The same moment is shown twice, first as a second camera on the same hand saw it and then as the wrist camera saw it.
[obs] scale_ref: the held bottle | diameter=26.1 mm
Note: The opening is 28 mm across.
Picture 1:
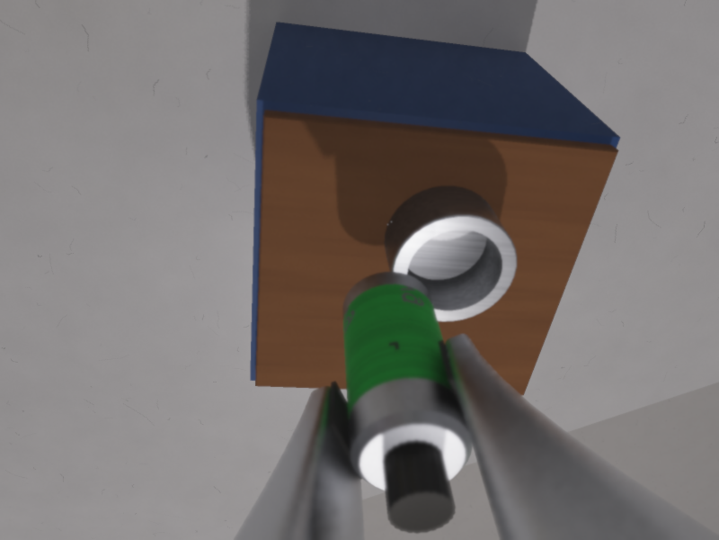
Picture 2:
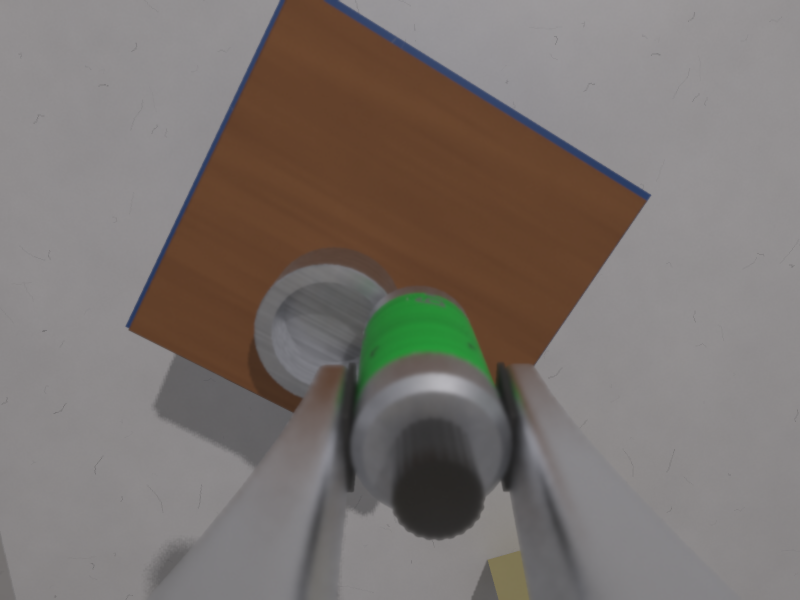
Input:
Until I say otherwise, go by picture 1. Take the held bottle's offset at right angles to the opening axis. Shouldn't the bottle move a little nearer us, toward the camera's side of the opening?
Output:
Yes
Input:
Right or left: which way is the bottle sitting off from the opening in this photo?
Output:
left
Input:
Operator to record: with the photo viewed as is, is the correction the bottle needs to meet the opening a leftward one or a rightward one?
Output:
Rightward
